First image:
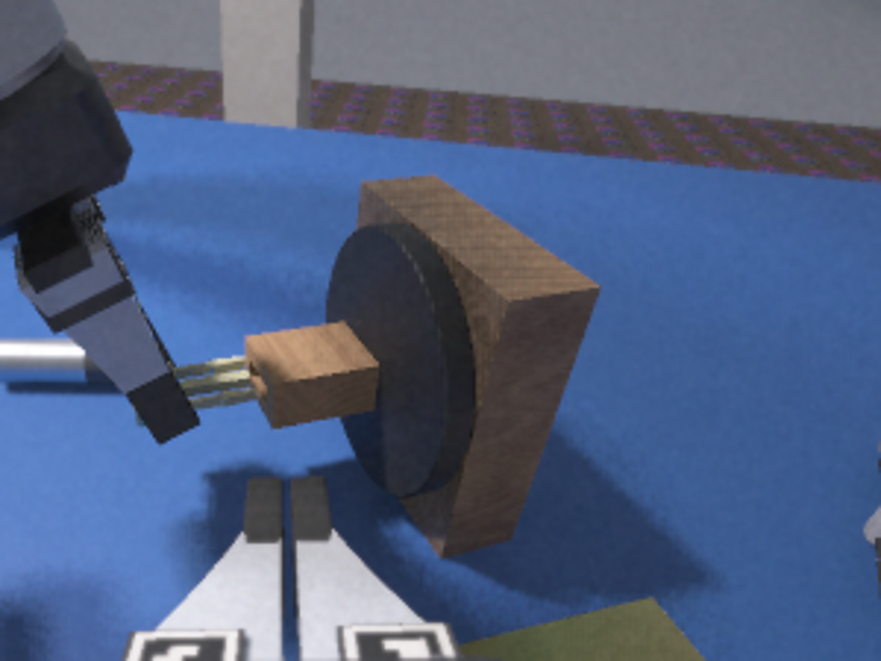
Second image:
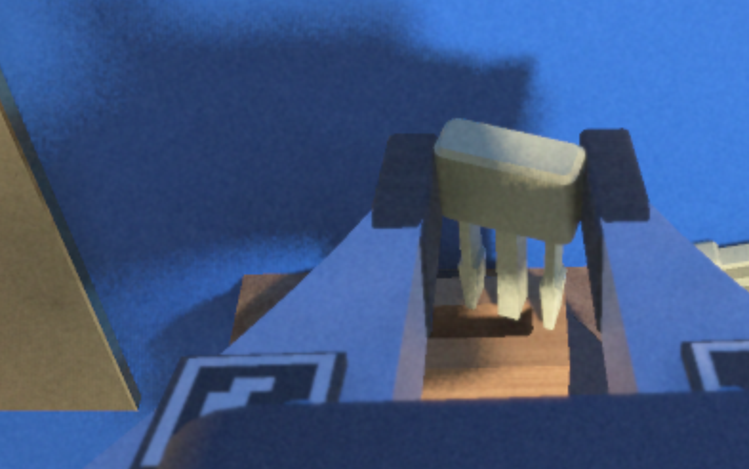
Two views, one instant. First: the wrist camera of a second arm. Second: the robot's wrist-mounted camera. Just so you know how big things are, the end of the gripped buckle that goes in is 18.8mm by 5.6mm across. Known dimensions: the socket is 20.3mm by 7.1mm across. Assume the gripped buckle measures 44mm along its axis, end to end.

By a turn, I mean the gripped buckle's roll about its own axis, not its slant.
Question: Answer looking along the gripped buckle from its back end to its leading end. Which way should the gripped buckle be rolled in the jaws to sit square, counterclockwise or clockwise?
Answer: counterclockwise
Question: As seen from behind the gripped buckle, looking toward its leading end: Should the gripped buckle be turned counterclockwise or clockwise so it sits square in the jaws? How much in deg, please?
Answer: 19° counterclockwise
